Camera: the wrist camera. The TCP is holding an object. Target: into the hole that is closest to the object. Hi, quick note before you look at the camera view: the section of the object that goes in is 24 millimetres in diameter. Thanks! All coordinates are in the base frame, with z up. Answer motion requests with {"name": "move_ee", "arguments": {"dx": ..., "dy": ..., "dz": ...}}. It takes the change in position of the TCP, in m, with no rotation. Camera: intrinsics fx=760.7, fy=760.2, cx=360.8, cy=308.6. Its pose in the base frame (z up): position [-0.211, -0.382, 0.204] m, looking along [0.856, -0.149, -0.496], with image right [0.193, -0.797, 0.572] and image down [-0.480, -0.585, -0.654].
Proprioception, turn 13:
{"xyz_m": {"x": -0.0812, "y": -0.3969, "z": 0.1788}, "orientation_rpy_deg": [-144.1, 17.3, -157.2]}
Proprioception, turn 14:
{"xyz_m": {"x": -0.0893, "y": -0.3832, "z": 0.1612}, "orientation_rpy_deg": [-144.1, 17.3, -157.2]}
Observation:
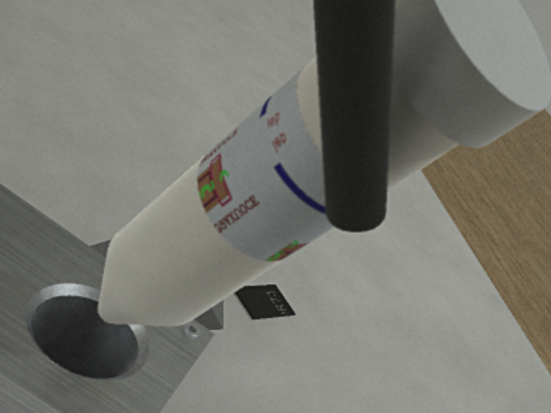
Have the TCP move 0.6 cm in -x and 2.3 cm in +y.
{"name": "move_ee", "arguments": {"dx": -0.0060, "dy": 0.0230, "dz": 0.0000}}

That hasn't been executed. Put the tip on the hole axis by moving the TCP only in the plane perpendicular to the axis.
{"name": "move_ee", "arguments": {"dx": 0.0012, "dy": 0.0017, "dz": 0.0000}}

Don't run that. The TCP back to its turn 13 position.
{"name": "move_ee", "arguments": {"dx": 0.0081, "dy": -0.0137, "dz": 0.0176}}
